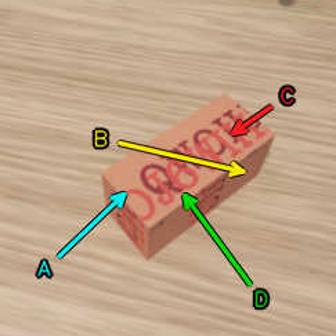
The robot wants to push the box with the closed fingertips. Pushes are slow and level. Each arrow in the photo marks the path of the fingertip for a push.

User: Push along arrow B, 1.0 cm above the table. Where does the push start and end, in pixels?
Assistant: From [119, 143] to [242, 171]

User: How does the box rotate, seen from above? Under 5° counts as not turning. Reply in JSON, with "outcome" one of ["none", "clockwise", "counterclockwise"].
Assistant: {"outcome": "clockwise"}
